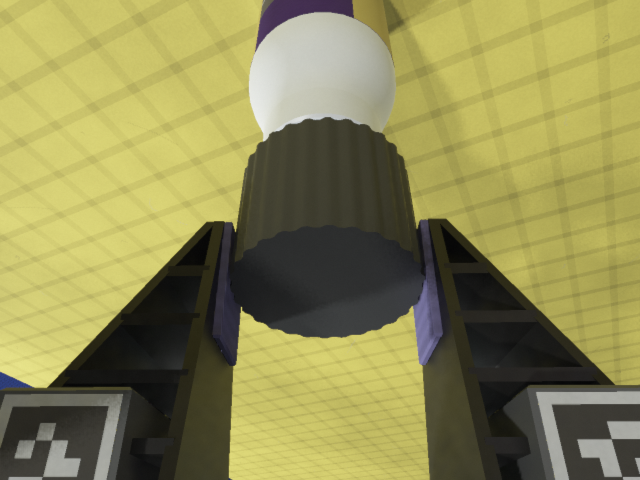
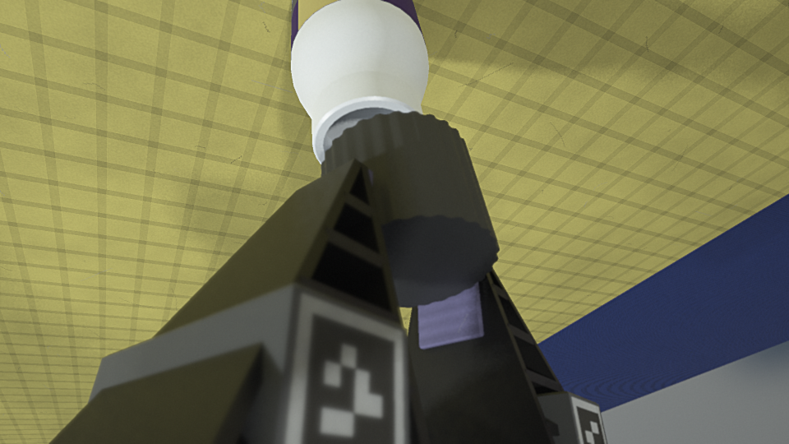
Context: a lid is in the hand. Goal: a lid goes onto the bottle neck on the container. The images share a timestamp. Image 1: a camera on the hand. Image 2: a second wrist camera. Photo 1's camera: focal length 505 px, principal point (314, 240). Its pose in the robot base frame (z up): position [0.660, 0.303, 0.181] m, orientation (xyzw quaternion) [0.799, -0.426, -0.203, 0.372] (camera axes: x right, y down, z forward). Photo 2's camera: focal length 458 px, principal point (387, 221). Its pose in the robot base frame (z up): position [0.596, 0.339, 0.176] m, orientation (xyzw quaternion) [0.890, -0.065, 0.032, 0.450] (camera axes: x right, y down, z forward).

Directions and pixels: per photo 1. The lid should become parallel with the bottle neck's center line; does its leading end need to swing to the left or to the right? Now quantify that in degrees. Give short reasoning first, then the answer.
Leading end at (325, 184)
20 mm back along its center line: (326, 259)
If it were straight, that would be at (326, 260)
The difference has a component of 0.0 px to the left
At about 5.42 px/mm, that's 0.0 / 5.42 = 0.0 mm
Its rear end leans asin(0.0 / 20) = 0° that way
Answer: 0 deg
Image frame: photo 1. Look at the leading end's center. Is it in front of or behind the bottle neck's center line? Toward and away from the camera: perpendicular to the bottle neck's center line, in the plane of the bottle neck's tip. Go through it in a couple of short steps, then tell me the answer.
Photo 1: leading end at (325, 184), bottle neck at (322, 166)
Photo 2: leading end at (395, 169), bottle neck at (370, 144)
Let g be the gap along the axis, d the offset away from photo 1's camera, and s the offset to the right in photo 1
s ≈ 0.5 mm
In photo 1 it looks 3.8 mm out along the axis: 0.67 g + 0.75 d = 3.8
In photo 2 it looks 4.8 mm across the axis (right is positive): -0.81 d + 0.59 s = 4.8
Solving: g = 11.9 mm, d = -5.6 mm
Answer: In front
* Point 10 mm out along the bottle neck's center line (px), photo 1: (323, 196)
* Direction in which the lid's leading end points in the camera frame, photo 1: [0.01, -0.76, 0.65]
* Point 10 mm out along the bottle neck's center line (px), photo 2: (374, 174)
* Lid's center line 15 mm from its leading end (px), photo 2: (404, 220)
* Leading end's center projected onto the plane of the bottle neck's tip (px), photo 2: (389, 134)
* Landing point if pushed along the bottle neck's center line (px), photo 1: (325, 147)
